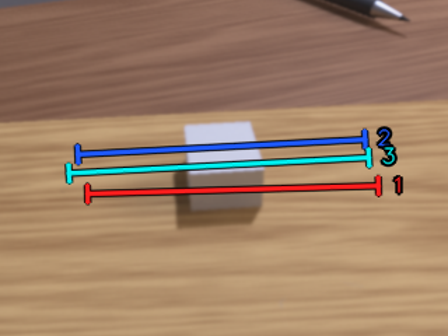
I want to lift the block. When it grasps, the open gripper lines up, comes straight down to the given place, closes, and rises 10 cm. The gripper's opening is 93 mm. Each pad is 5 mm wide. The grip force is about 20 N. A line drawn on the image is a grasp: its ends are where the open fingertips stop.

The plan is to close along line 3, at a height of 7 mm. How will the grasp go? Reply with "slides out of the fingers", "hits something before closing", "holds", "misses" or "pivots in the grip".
holds
